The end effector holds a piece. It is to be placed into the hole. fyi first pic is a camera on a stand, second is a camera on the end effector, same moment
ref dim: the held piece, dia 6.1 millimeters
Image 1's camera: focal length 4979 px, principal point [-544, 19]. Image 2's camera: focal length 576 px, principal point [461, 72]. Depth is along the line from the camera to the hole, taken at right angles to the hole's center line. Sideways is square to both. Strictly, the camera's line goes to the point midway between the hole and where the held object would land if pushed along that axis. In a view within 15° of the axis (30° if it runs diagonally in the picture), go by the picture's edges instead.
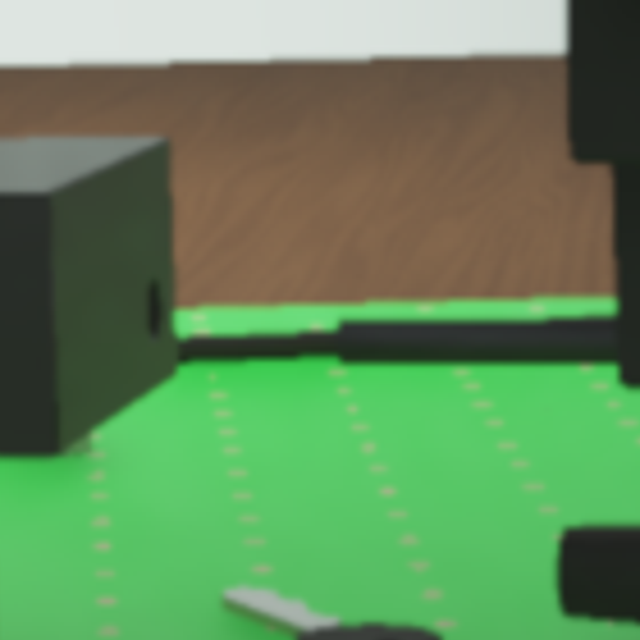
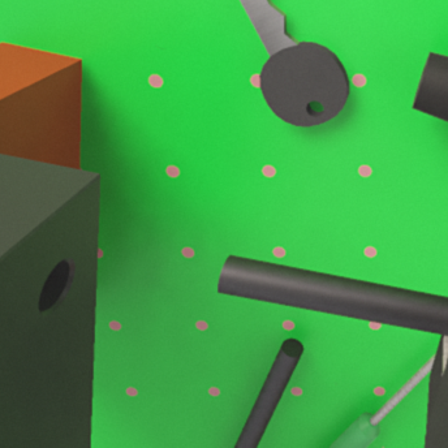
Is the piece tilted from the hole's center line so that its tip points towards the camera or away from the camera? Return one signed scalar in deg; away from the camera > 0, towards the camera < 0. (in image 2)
0
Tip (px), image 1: [339, 341]
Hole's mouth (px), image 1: [154, 309]
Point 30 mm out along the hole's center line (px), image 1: [382, 309]
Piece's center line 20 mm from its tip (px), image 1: [493, 342]
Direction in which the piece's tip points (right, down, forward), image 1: [-0.94, 0.02, 0.35]
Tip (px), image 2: [224, 273]
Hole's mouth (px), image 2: [57, 286]
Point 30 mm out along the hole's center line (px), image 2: [251, 321]
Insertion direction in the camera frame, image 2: [-0.97, -0.22, -0.08]
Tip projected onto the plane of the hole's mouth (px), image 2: [77, 245]
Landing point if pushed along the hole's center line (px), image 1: [162, 340]
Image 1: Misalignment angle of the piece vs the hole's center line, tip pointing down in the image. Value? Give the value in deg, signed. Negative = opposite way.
0
